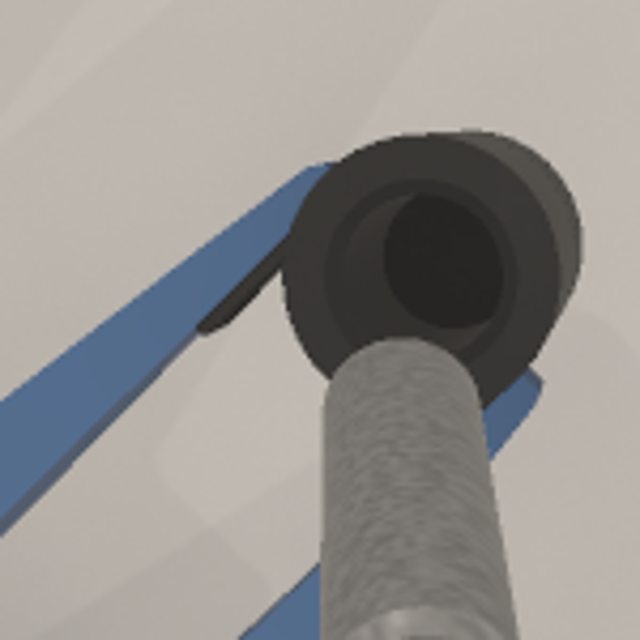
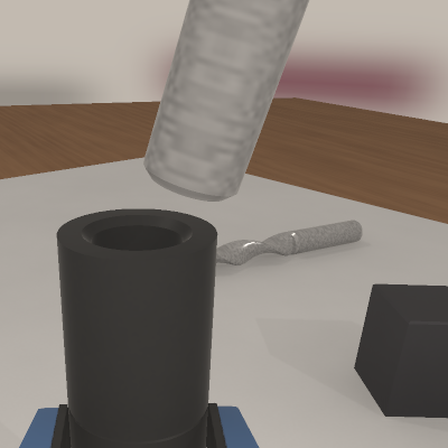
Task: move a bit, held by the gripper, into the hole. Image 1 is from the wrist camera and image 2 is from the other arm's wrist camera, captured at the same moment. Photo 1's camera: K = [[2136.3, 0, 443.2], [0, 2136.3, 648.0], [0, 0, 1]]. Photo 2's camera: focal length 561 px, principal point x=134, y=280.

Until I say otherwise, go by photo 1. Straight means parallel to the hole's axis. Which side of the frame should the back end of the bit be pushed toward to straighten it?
Left

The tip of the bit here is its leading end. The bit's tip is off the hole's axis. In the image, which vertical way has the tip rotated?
Up

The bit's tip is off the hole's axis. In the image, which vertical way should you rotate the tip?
Down

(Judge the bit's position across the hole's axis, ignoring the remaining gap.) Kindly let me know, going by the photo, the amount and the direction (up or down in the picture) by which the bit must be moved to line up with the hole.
Up, 8.7 mm
